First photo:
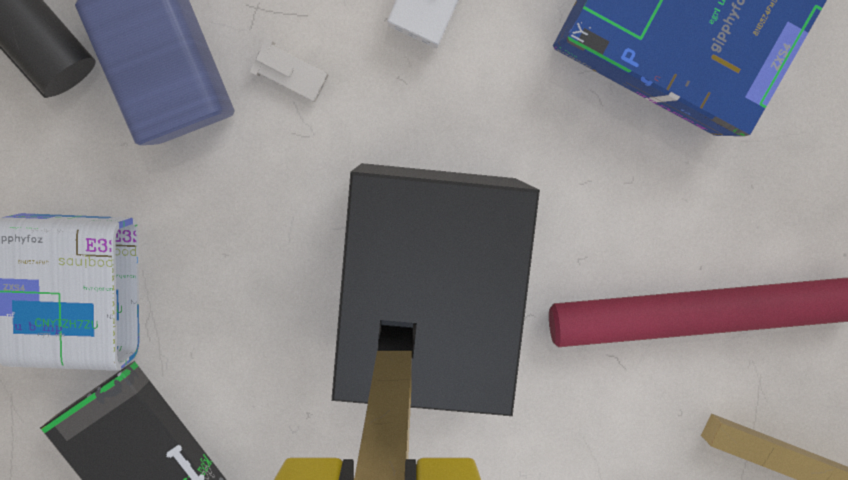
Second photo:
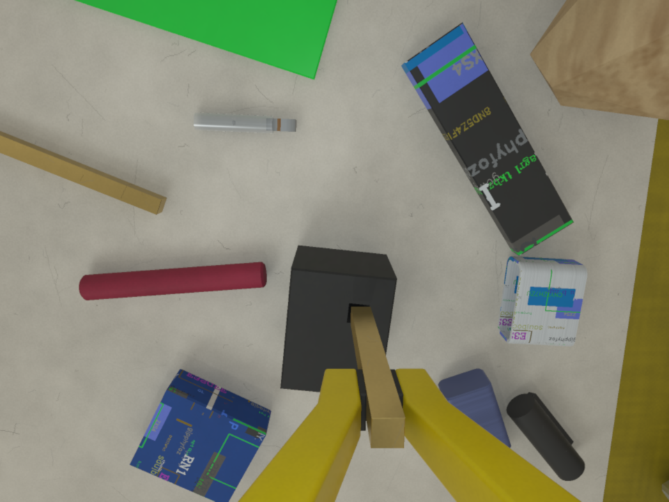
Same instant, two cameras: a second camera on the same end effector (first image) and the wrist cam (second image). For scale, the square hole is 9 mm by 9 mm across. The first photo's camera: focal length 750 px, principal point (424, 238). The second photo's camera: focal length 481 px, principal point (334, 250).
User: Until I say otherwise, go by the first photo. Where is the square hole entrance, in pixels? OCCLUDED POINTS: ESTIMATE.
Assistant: (396, 339)
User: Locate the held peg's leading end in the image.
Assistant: (394, 366)
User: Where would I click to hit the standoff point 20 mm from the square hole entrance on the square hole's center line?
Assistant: (395, 365)
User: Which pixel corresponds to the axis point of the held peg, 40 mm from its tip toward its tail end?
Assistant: (385, 448)
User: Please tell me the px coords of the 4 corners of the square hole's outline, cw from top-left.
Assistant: (380, 319), (416, 323), (413, 358), (376, 355)
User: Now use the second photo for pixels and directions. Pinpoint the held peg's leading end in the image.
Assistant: (360, 315)
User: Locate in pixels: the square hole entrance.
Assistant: (358, 313)
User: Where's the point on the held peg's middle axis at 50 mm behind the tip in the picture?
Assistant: (372, 368)
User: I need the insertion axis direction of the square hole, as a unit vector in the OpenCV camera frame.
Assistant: [0.00, -0.24, 0.97]
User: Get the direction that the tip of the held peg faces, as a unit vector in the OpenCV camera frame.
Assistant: [-0.02, -0.19, 0.98]
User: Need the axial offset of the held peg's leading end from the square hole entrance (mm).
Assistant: 10.9 mm
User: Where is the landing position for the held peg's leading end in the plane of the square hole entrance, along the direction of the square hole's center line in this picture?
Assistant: (359, 306)
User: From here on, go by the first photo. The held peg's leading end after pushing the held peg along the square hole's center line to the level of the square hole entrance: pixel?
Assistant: (395, 352)
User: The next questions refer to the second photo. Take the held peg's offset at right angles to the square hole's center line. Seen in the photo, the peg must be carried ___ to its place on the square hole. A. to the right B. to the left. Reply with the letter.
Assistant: B
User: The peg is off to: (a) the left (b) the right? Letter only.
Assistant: b
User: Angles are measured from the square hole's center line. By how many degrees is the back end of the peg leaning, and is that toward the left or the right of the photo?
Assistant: 2°, toward the right.
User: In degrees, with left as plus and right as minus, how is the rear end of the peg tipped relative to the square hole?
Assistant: -2°
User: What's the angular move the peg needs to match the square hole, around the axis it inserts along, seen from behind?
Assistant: 6 degrees clockwise
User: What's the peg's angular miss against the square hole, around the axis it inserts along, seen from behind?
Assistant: 6 degrees counterclockwise
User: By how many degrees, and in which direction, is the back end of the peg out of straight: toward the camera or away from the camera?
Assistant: 3°, toward the camera
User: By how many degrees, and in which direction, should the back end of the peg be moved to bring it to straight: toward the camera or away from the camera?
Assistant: 3°, away from the camera
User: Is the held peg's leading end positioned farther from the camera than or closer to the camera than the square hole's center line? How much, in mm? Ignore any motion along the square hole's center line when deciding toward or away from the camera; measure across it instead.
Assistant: Closer, 3.3 mm
